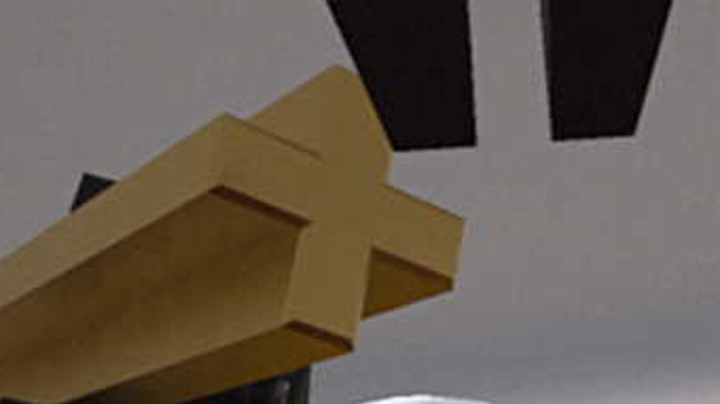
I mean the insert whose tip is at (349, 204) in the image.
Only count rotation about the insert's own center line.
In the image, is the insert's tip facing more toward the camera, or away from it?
Toward
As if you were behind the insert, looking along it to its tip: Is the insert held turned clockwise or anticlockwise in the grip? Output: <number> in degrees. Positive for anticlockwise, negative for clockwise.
-5
